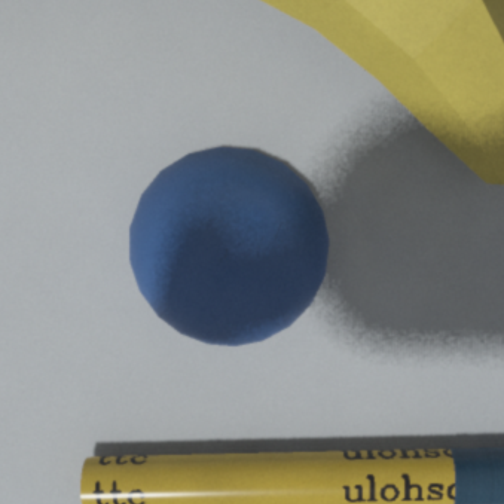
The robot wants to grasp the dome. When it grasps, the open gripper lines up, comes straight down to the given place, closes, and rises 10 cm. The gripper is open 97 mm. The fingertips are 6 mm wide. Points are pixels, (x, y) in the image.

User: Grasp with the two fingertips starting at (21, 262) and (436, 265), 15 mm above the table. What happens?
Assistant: It slips out of the fingers as they lift.
